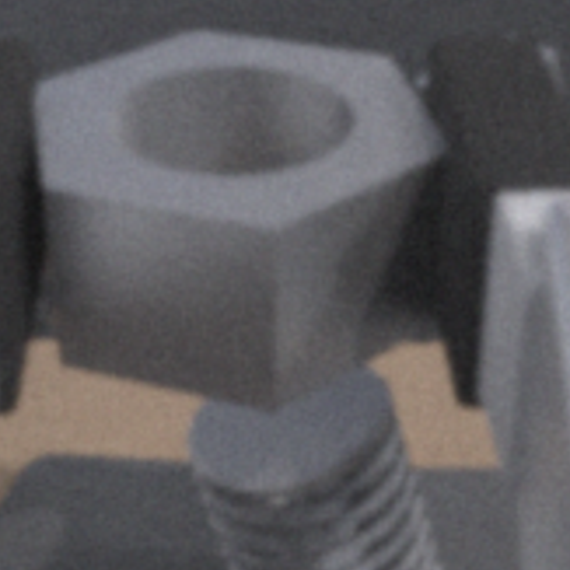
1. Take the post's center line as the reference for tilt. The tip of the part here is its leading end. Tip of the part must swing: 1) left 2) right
2

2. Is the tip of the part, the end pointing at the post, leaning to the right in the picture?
No

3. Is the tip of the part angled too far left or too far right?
Too far left

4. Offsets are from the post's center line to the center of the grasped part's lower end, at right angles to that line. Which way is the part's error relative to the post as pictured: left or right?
Left

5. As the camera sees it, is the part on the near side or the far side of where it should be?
the far side
